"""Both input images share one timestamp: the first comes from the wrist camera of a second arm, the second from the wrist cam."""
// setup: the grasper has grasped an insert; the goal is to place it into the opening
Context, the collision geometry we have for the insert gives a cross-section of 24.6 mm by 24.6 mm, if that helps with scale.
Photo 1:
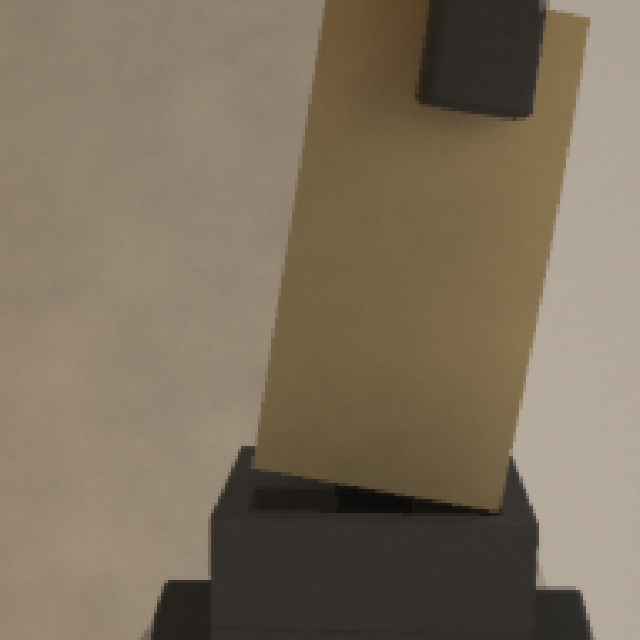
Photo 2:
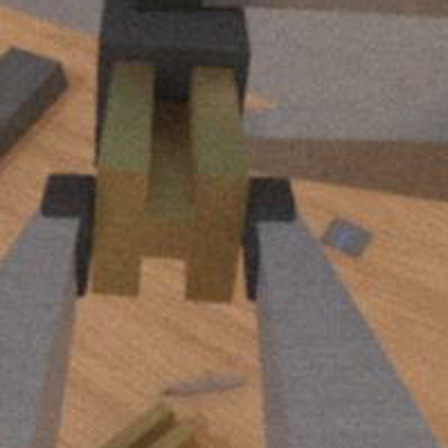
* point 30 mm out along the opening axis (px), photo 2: (167,199)
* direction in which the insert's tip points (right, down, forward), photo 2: [0.10, -0.46, 0.88]
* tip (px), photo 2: (169,117)
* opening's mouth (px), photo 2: (169,112)
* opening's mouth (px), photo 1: (375,480)
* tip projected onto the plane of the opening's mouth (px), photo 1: (375,480)
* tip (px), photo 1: (376,461)
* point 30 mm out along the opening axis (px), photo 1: (378,198)
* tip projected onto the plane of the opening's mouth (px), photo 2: (169,112)
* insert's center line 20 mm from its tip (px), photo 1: (409,276)
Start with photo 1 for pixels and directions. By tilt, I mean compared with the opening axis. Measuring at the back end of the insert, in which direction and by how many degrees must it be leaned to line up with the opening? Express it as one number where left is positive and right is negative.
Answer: +9.1°
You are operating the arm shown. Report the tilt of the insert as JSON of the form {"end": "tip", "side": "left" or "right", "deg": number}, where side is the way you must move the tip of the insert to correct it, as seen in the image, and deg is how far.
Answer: {"end": "tip", "side": "right", "deg": 9.1}
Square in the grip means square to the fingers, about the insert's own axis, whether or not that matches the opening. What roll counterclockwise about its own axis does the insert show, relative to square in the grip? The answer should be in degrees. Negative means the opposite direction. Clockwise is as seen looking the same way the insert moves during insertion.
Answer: -3.6
